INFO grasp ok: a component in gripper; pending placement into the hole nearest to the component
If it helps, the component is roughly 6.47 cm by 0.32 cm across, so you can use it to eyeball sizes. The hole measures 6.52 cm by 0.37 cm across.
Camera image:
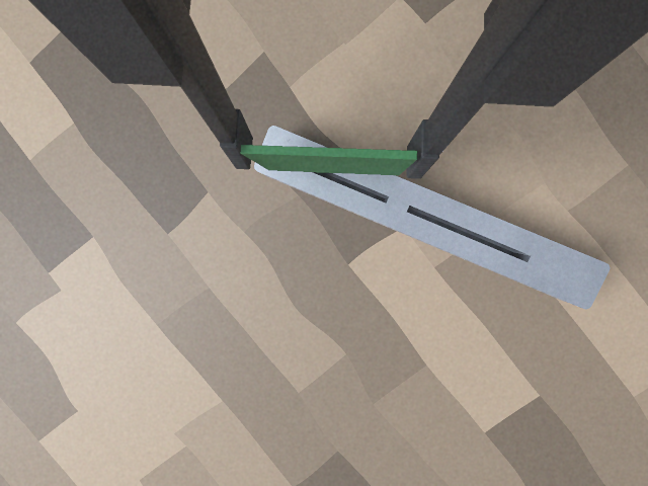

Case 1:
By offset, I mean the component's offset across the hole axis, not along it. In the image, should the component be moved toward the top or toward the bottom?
Bottom

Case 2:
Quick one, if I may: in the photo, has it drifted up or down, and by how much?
Up, 2.1 mm

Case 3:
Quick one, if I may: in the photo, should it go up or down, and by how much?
Down, 2.1 mm

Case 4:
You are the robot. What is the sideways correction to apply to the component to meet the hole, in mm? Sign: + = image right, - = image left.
-2.6 mm

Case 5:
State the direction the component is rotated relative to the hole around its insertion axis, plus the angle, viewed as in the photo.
counterclockwise, 20.1°

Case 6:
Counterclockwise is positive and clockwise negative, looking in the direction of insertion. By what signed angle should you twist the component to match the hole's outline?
-20.1°
